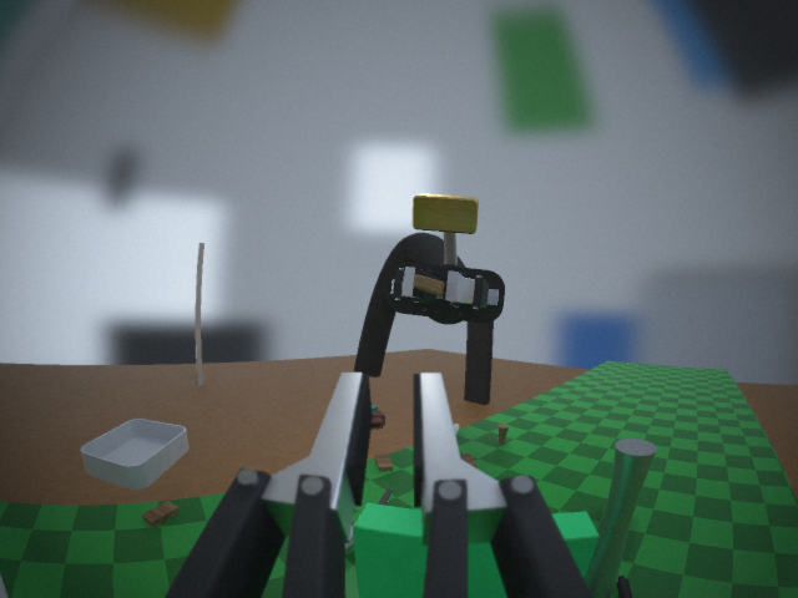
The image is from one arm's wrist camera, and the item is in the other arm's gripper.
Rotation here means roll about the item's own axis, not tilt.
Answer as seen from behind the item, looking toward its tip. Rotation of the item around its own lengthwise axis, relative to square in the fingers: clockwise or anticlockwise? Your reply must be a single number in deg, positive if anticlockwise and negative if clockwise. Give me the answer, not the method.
10.0
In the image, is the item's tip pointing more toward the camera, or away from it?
Toward
